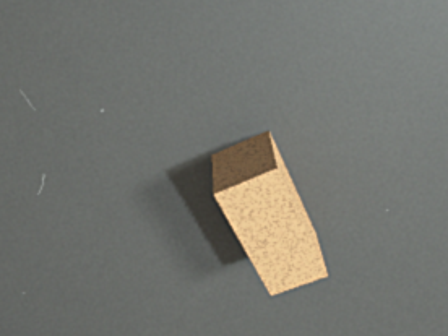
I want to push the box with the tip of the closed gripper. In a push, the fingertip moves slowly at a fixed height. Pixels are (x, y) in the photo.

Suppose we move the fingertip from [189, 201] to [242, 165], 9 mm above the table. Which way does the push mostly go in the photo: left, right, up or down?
right

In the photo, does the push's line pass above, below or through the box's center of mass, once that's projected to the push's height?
Above it

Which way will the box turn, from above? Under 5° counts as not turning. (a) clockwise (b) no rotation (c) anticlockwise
a
